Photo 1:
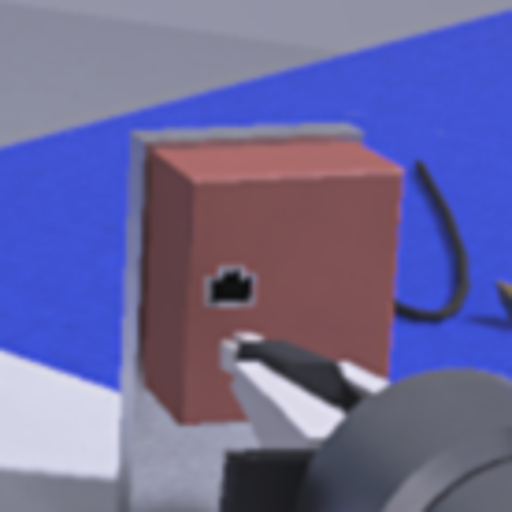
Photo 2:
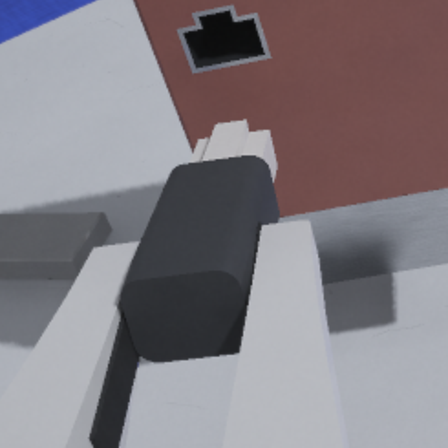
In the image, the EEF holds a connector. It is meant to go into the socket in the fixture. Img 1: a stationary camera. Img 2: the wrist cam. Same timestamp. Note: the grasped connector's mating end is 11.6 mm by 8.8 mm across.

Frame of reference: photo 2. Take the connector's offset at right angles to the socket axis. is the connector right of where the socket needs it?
yes

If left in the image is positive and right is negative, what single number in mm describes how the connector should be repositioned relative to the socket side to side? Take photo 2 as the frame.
+5.4 mm

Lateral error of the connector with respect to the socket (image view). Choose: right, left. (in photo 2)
Right

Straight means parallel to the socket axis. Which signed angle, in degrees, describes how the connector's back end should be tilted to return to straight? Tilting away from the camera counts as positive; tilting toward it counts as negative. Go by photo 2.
+9°

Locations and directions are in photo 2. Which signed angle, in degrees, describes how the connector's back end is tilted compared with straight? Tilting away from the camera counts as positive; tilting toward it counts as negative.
-9°

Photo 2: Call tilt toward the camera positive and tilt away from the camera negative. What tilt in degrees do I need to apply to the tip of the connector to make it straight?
+9°

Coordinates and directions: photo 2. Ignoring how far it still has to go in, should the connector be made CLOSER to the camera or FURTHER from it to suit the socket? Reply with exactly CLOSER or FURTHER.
CLOSER

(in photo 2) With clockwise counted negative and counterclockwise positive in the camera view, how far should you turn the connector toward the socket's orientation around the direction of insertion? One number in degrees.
+3°

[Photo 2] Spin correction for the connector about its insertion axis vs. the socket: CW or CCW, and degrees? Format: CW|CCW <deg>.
CCW 3

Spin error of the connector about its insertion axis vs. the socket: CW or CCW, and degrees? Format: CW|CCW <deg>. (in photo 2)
CW 3

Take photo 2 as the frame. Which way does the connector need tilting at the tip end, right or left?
Left

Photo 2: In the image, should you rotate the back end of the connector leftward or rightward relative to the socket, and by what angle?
Rightward, 4°
